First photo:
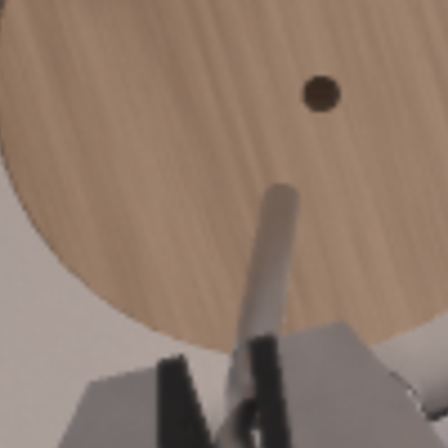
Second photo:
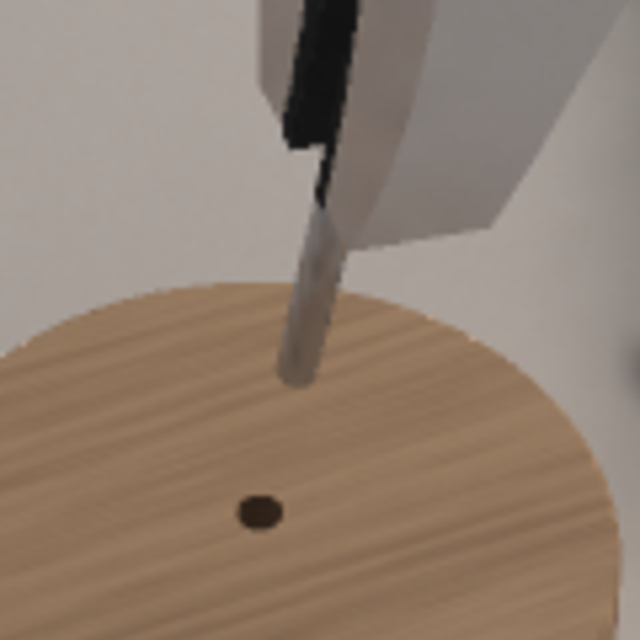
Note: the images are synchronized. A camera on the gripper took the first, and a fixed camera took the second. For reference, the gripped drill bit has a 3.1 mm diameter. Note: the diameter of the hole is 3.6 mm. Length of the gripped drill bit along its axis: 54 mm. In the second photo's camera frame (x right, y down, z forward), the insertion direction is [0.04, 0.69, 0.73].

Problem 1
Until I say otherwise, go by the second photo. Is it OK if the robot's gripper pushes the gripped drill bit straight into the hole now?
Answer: No. Tilt the gripped drill bit's tail end 8° left and 9° away from the camera, pivoting on its leading end. Move the gripped drill bit 3 mm left and 5 mm away from the camera. Then slide it straight in.
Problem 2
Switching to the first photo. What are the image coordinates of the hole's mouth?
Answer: x=321, y=94
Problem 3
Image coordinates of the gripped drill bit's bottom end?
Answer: x=281, y=198
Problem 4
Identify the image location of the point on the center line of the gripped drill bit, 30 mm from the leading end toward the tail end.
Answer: x=243, y=417
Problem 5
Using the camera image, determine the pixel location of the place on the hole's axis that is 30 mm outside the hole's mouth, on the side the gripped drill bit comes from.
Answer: x=368, y=211
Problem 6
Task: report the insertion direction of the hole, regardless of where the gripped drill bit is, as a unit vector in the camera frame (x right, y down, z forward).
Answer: [0.00, -0.23, 0.97]
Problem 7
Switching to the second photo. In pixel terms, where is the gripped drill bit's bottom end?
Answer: x=295, y=372
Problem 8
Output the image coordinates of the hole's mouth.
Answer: x=259, y=512
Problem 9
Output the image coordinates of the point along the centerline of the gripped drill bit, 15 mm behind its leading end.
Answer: x=324, y=253
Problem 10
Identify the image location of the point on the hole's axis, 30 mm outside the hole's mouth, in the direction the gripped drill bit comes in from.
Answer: x=256, y=236
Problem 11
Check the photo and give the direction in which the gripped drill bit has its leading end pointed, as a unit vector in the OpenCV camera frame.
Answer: [-0.08, 0.56, 0.83]
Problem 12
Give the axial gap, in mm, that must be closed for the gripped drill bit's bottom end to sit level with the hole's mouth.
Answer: 21 mm
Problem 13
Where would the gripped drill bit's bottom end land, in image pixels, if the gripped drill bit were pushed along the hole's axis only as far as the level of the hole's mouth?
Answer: x=296, y=566
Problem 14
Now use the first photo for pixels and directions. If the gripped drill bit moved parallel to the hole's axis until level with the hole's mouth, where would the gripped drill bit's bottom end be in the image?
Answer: x=260, y=117
